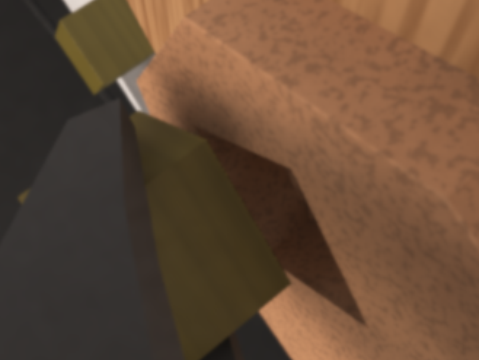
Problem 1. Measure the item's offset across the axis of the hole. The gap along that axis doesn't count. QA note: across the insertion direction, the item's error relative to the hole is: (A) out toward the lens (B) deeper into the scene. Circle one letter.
B
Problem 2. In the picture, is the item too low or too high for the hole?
It's too high in the picture.
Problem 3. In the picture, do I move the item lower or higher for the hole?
Move it lower in the picture.
